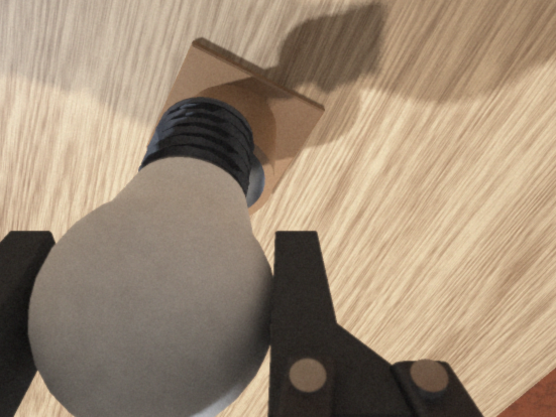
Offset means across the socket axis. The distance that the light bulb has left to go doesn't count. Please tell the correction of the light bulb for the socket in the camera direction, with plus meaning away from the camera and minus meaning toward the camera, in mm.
+14 mm

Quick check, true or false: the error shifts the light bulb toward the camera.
True

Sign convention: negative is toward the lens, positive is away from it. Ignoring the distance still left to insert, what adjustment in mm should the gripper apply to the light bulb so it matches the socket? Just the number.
14

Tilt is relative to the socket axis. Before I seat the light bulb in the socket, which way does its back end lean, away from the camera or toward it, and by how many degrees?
Away from the camera, by 6 degrees.

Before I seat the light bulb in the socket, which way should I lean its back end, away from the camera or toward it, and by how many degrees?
Toward the camera, by 6 degrees.

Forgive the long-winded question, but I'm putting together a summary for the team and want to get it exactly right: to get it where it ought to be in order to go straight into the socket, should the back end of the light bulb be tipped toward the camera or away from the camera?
Toward

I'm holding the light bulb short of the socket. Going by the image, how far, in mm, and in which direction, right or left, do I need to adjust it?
6 mm, right
